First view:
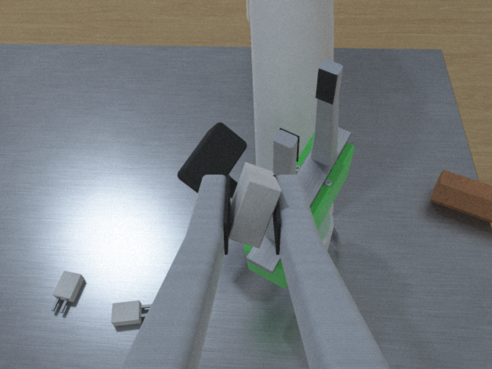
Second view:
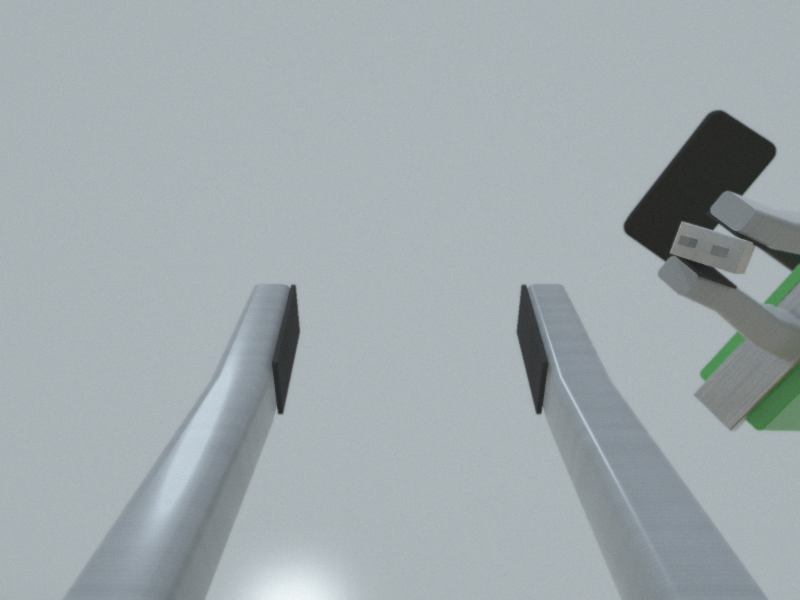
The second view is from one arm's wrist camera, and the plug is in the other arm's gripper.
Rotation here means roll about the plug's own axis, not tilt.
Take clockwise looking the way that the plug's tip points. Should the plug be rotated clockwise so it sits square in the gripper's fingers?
No

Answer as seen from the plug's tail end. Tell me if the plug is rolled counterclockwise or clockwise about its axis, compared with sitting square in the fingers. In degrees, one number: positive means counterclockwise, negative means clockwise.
-19.5

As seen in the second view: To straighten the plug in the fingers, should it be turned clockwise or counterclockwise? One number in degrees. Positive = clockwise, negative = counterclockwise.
19.5

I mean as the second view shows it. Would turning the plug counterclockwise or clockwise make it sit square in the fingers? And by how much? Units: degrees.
Clockwise, 19.5°
